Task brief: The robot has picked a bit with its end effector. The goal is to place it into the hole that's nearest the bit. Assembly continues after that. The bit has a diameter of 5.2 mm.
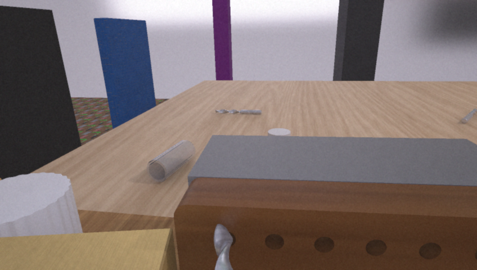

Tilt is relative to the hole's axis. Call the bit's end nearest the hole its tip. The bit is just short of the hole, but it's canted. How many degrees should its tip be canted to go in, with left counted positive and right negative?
-12°
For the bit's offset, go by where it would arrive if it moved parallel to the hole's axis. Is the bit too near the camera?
Yes
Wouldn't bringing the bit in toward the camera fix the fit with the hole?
No
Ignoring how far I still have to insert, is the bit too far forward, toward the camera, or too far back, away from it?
It's too far forward.
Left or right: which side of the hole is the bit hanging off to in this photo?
left
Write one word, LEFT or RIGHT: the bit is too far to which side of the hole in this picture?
LEFT
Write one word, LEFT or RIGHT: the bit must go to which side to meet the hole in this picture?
RIGHT
